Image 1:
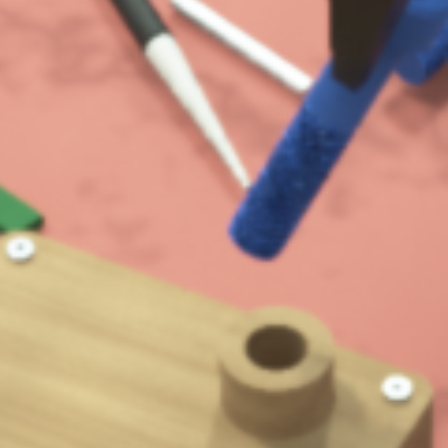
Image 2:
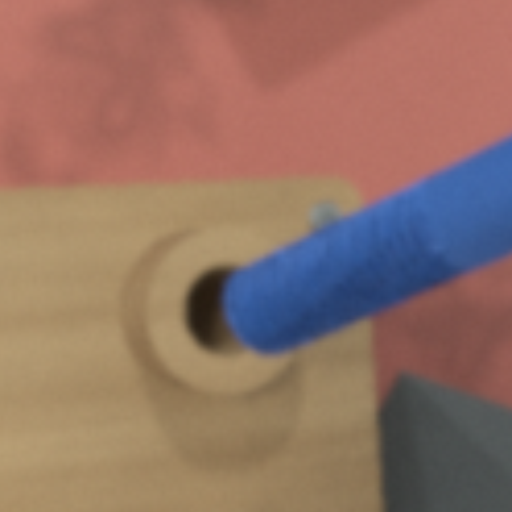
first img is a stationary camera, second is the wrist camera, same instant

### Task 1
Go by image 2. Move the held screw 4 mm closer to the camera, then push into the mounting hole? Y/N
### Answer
No. That move goes the wrong way. Swing the held screw's rear end 19° down in the image and 21° closer to the camera, pivoting on its tip. Shift the held screw 4 mm farther from the camera. Then push it straight in.
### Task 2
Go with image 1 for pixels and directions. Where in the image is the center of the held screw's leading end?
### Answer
[253, 240]
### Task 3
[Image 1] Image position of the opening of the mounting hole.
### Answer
[276, 347]
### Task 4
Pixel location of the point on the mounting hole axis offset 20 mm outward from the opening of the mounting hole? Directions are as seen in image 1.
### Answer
[273, 258]
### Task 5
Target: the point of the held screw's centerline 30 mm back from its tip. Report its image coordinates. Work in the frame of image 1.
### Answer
[336, 106]
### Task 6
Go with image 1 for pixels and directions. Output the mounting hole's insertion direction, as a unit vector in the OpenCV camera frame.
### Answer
[0.05, 0.83, 0.55]
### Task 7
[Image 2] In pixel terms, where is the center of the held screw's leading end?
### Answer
[260, 311]
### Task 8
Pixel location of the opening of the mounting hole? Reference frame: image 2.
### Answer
[227, 310]
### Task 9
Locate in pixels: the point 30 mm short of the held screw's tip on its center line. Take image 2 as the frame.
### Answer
[469, 215]
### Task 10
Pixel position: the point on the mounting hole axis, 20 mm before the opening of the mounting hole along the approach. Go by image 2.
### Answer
[289, 313]
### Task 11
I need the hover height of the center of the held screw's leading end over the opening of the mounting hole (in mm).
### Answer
22 mm
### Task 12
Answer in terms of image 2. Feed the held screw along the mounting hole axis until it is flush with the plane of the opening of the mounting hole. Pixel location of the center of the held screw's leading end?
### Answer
[195, 309]
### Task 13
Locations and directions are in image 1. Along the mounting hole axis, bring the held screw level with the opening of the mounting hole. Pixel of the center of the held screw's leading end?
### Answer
[256, 338]
